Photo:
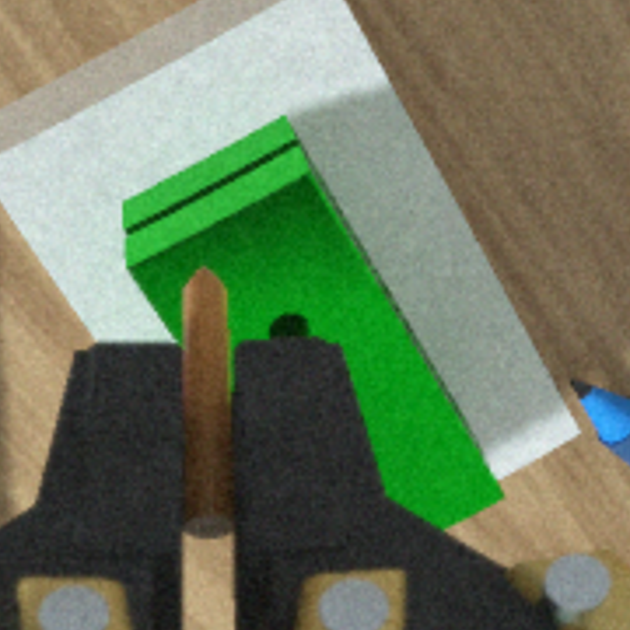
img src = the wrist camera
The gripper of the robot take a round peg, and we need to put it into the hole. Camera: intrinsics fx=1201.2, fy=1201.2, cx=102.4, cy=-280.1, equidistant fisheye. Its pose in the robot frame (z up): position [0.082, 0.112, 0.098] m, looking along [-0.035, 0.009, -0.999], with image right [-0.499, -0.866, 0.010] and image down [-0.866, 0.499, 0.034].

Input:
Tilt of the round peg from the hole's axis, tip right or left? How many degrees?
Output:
8° right
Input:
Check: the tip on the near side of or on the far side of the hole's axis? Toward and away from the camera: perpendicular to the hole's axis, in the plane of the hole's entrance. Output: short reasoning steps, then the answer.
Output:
Tip at [204, 273], hole at [289, 330]
Gap along the axis ≈ 9.8 mm
Pushed straight in, it lands at [195, 228]
Its miss has a component of 122.0 px to the near side
Scale that way ≈ 8.11 px/mm
Offset = 122.0 / 8.11 = 15.0 mm
Answer: near side
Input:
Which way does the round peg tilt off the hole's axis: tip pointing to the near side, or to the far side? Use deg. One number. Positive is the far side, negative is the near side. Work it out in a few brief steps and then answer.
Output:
Tip at [204, 273]
20 mm back along its center line: [208, 447]
If it were straight, that would be at [226, 387]
The difference has a component of 63.5 px to the far side
At about 9.58 px/mm, that's 63.5 / 9.58 = 6.6 mm
Its back end leans asin(6.6 / 20) = 19° that way, so its tip points to the near side
Answer: -19
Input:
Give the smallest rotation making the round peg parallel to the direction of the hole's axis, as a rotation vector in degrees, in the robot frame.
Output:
[13, 16, 0]
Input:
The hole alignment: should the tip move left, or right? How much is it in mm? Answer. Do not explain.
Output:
6.8 mm right
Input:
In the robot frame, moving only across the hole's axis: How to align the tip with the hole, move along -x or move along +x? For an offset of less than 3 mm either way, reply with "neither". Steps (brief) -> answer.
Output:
Move right ≈ 6.8 mm, along [-0.27, -0.96, 0.00]
Move to the far side ≈ 15.0 mm, along [-0.96, 0.27, 0.00]
x: 6.8 × -0.27 + 15.0 × -0.96 = -16.2 mm
Answer: -x
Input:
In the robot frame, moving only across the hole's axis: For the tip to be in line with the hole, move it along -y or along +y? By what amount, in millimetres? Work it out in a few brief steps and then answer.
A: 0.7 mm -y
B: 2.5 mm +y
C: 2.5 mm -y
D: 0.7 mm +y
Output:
Move right ≈ 6.8 mm, along [-0.27, -0.96, 0.00]
Move to the far side ≈ 15.0 mm, along [-0.96, 0.27, 0.00]
y: 6.8 × -0.96 + 15.0 × 0.27 = -2.5 mm
Answer: C
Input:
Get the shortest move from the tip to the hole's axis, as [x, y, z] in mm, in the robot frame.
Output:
[-16.3, -2.4, 0.0]
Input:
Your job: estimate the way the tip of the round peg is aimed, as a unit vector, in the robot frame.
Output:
[0.28, -0.22, -0.93]
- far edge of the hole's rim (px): [293, 347]
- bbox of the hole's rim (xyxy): [268, 312, 310, 348]
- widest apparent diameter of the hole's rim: 43 px
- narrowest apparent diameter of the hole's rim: 34 px
